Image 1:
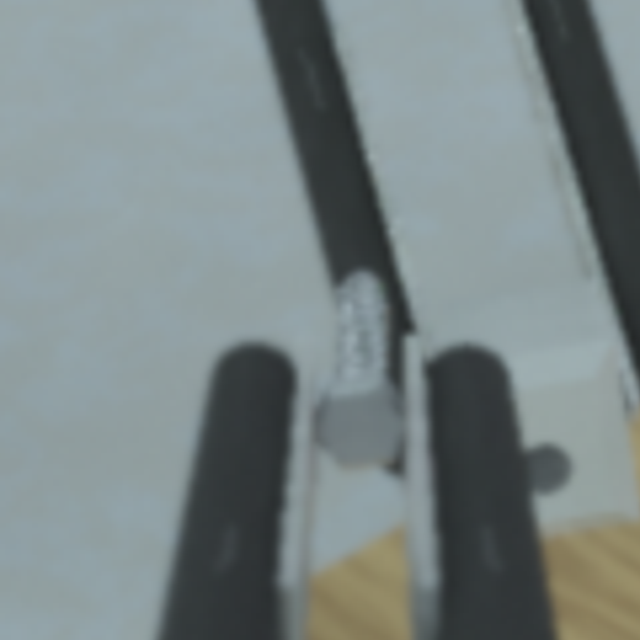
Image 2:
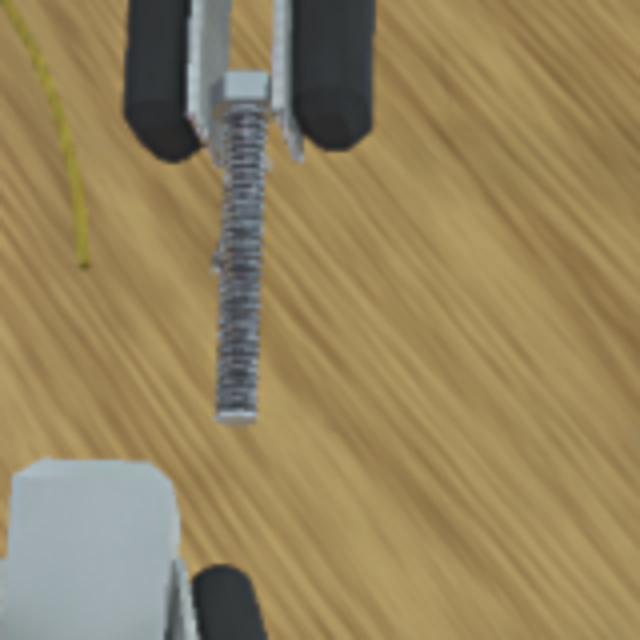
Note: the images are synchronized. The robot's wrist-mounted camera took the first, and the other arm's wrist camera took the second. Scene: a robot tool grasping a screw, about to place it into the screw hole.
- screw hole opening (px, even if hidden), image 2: [106, 478]

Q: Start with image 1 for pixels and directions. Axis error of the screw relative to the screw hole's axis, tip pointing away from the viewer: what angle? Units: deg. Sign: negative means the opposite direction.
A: 0

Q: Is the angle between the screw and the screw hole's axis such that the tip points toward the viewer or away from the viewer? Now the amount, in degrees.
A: 0 degrees
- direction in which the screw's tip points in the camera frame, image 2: [-0.05, 0.97, -0.22]
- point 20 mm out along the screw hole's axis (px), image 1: [564, 565]
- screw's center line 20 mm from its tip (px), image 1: [361, 374]

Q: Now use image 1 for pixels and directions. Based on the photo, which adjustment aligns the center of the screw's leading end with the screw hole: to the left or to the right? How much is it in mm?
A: 14 mm right

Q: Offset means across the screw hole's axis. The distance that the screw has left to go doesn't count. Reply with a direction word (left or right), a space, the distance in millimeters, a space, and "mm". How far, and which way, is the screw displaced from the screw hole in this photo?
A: left 14 mm
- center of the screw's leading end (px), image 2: [235, 421]
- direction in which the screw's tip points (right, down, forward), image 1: [-0.01, -0.25, 0.97]
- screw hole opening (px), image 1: [545, 469]
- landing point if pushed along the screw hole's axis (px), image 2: [235, 434]
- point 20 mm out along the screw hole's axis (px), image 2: [116, 283]
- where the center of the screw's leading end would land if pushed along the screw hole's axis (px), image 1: [362, 291]
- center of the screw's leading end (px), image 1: [362, 295]
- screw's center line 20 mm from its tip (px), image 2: [243, 203]

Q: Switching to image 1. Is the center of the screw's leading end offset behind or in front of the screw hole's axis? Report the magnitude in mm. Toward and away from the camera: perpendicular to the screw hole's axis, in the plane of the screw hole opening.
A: 18 mm in front

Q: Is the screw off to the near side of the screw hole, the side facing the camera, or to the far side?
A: near
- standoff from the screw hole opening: 1 mm

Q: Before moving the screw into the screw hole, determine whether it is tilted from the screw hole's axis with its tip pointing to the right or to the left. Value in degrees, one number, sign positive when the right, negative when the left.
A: 0

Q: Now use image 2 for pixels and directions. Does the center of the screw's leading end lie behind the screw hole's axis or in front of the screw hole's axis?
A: in front

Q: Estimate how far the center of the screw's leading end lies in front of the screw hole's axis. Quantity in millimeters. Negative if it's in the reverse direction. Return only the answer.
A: 19
